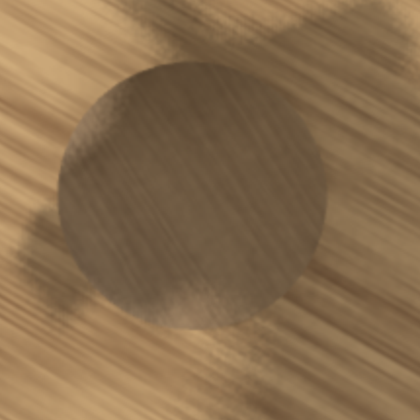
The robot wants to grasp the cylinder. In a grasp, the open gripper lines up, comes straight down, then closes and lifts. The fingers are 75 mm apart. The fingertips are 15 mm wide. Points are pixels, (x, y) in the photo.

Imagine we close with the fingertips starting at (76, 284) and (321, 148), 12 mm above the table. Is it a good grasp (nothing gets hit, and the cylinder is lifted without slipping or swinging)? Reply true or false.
true
